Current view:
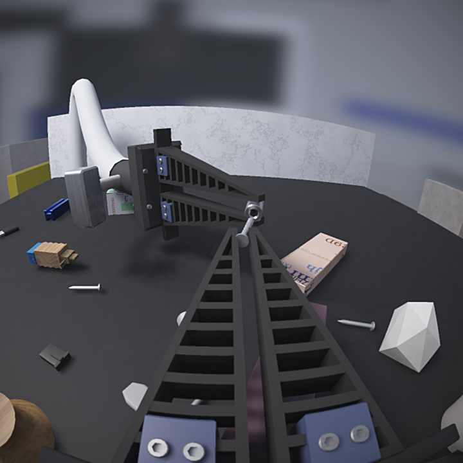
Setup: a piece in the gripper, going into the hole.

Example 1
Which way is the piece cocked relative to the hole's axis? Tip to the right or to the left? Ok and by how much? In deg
5.8 degrees right
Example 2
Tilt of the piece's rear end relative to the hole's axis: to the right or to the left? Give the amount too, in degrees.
5.8 degrees left
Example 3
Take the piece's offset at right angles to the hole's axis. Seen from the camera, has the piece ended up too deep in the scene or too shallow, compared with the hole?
Too deep
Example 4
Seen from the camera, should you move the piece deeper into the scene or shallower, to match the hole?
Shallower
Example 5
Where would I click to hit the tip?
(252, 217)
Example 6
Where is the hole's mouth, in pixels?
(253, 213)
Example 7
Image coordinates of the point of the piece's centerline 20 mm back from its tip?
(245, 231)
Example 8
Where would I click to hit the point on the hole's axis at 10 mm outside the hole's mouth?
(252, 219)
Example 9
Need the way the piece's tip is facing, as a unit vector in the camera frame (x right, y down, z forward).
[0.25, -0.43, 0.87]
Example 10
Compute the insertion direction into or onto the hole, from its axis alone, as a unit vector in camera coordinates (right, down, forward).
[0.15, -0.42, 0.89]
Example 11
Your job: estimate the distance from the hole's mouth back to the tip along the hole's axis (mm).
2.3
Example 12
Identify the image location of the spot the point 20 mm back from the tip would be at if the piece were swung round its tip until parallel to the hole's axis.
(249, 231)
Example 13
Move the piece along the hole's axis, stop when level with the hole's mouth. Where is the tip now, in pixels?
(252, 215)
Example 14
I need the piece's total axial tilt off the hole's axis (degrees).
6.1
